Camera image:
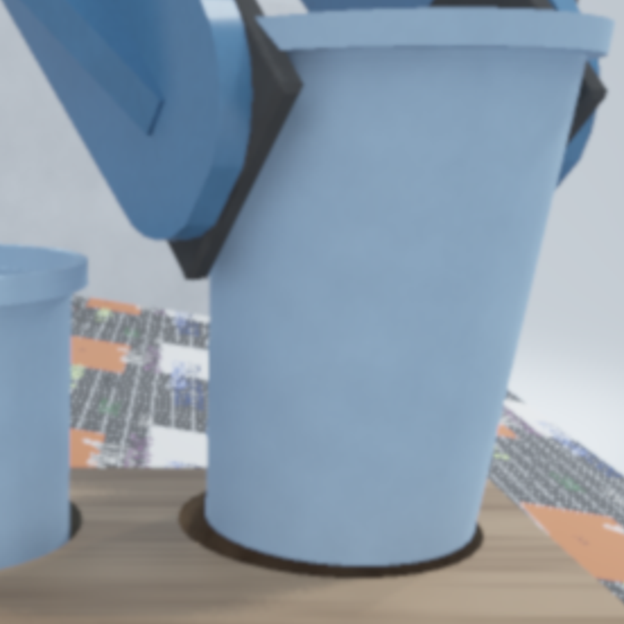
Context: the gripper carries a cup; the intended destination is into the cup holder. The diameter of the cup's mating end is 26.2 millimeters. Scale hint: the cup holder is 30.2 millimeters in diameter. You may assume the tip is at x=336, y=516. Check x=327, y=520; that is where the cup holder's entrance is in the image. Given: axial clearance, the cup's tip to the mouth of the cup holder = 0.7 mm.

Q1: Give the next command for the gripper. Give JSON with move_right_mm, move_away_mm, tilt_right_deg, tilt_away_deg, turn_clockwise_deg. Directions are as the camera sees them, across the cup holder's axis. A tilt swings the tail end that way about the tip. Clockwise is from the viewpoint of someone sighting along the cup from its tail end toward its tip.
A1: {"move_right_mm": -0.9, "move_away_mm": 0.3, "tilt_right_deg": 0, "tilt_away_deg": 0, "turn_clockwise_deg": 0}
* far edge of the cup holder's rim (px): x=333, y=477
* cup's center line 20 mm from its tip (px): x=363, y=300
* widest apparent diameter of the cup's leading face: 268 px
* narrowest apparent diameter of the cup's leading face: 86 px
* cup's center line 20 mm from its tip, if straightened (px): x=363, y=300
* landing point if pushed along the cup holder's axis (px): x=336, y=522
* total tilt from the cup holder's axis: 0°
